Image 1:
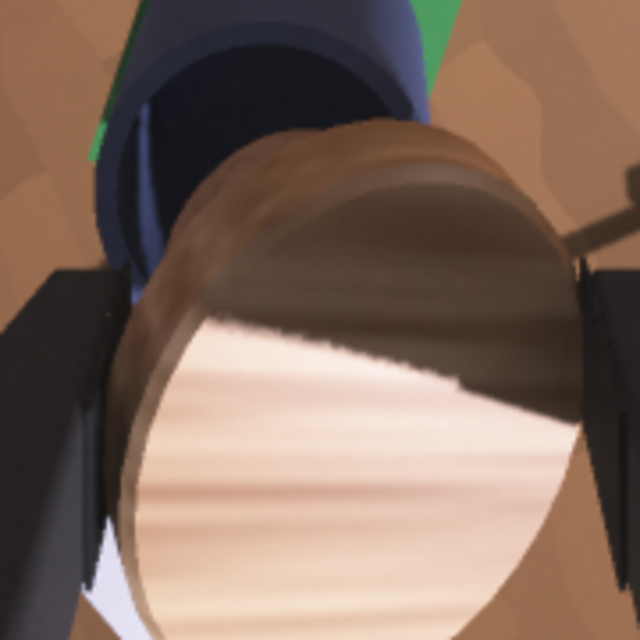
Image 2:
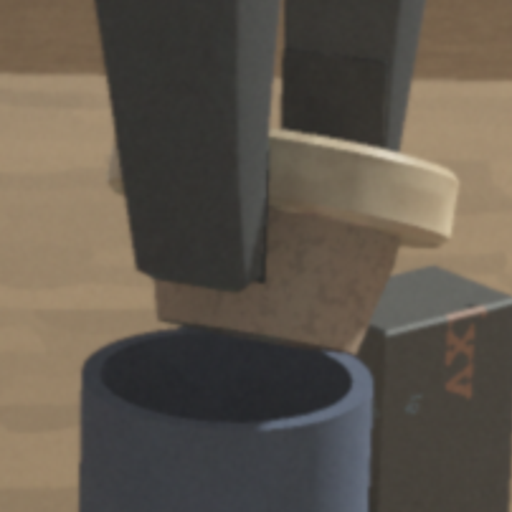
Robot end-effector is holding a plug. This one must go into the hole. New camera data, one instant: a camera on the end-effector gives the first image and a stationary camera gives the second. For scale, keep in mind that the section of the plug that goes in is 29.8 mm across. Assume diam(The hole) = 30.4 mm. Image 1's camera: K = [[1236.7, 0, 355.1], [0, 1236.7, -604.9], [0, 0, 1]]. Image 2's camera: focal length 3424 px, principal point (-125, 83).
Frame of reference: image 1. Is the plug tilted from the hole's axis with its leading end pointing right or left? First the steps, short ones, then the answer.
Leading end at (279, 255)
20 mm back along its center line: (361, 406)
If it were straight, that would be at (264, 425)
The difference has a component of 95.9 px right
At about 12.13 px/mm, that's 95.9 / 12.13 = 7.9 mm
Its rear end leans asin(7.9 / 20) = 23° that way, so its leading end points left
=> Left
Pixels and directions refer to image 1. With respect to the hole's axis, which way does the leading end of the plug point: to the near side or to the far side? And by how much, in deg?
Far side, 3 degrees
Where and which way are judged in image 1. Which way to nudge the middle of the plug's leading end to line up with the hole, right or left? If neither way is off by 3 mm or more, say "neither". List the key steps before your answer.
Leading end at (279, 255), hole at (265, 192)
Gap along the axis ≈ 4.9 mm
Pushed straight in, it lands at (282, 221)
Its miss has a component of 20.2 px right
Scale that way ≈ 9.81 px/mm
Offset = 20.2 / 9.81 = 2.1 mm
=> neither
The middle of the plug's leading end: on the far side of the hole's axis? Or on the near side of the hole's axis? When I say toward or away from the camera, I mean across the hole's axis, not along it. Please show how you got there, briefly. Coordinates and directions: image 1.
Image 1: leading end at (279, 255), hole at (265, 192)
Image 2: leading end at (255, 336), hole at (226, 376)
Let g be the gap along the axis, d the offset away from image 1's camera, and s the offset to the right in image 1
s ≈ 2.1 mm
In image 1 it looks 5.0 mm out along the axis: 0.54 g + 0.84 d - 0.01 s = 5.0
In image 2 it looks 4.8 mm out along the axis: 0.93 g - 0.16 d + 0.32 s = 4.8
Solving: g = 4.9 mm, d = 2.8 mm
=> Far side
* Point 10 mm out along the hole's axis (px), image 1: (257, 261)
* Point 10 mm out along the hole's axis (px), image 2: (228, 297)
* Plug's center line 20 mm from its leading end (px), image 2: (283, 173)
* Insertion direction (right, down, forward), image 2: [0.00, 0.96, 0.28]
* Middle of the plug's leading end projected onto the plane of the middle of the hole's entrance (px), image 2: (254, 375)
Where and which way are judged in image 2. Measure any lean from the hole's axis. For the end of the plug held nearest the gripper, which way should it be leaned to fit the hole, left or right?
left
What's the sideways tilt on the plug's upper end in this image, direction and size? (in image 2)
Right, 8°
